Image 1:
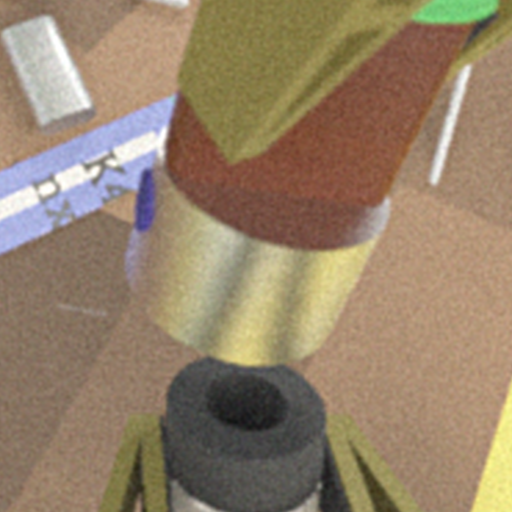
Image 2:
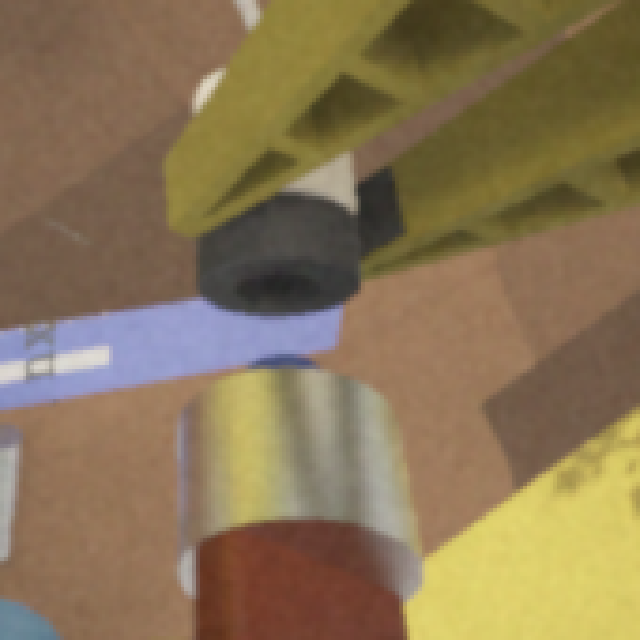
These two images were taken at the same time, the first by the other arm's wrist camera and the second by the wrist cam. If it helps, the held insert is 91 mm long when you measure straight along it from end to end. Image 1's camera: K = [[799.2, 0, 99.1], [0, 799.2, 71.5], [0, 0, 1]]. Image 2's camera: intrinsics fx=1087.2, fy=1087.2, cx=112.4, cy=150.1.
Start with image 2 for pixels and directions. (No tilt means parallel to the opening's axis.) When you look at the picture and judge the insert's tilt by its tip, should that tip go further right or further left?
The tip should go further right.
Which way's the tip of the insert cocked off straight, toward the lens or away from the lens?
Away
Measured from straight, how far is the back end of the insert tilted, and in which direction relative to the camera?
17.8°, toward the camera
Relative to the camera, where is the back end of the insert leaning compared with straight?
Toward the camera
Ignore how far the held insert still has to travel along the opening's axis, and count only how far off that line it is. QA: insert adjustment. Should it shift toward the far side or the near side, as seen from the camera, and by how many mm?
Near side, 6.2 mm
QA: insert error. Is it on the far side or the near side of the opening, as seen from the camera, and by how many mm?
Far side, 6.2 mm
